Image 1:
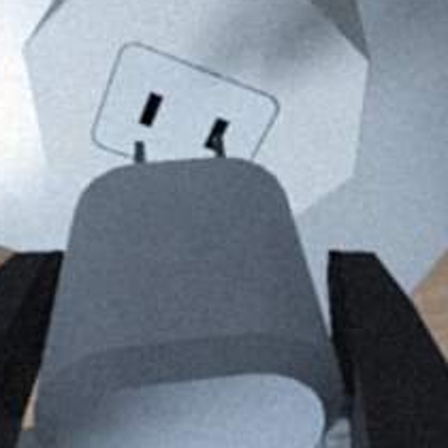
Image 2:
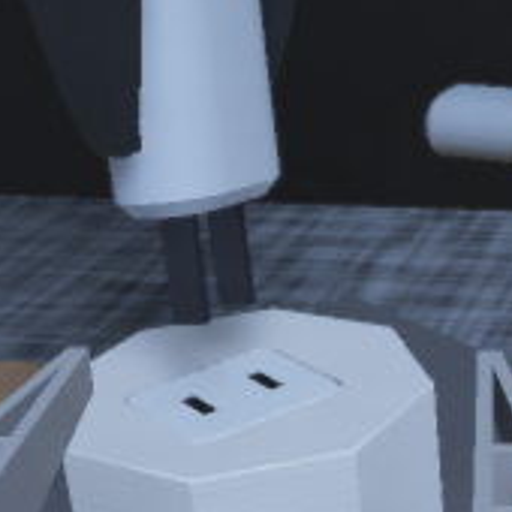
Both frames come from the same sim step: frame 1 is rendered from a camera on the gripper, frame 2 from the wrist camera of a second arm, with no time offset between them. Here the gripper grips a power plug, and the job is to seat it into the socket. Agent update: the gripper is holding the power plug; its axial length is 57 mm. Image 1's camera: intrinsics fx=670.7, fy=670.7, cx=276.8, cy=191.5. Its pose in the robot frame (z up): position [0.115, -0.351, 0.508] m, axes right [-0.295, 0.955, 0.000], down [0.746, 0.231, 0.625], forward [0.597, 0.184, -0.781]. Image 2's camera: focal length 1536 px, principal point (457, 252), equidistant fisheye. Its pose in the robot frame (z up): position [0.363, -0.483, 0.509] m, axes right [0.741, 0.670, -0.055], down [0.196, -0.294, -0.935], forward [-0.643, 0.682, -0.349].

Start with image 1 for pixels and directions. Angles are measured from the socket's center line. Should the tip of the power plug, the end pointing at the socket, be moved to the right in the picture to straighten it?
Yes

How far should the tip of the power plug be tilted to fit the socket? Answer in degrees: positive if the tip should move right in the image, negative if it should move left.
+6.3°

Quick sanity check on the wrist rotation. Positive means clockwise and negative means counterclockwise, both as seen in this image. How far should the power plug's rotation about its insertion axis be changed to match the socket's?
24.7°

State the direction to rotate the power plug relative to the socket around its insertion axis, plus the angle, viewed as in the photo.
clockwise, 24.7°

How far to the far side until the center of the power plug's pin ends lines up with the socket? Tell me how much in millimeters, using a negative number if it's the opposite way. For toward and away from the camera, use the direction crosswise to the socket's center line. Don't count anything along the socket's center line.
2.4

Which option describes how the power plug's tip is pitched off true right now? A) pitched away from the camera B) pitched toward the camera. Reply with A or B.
A

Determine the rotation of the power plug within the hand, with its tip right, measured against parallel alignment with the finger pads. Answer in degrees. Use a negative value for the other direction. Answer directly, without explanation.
-8.3
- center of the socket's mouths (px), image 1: (183, 122)
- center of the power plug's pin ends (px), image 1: (180, 153)
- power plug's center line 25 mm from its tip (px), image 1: (184, 240)
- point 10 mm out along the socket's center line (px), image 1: (177, 154)
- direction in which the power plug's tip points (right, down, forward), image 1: [-0.14, -0.52, 0.84]
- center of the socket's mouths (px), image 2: (232, 392)
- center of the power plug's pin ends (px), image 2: (215, 314)
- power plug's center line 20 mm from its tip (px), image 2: (199, 190)
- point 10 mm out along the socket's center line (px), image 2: (225, 335)
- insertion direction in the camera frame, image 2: [0.06, 0.94, 0.35]
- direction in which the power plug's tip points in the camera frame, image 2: [0.10, 0.98, 0.17]
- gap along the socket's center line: 12.9 mm
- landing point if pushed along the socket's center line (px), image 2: (224, 388)
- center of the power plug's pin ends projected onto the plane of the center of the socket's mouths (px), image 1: (188, 112)
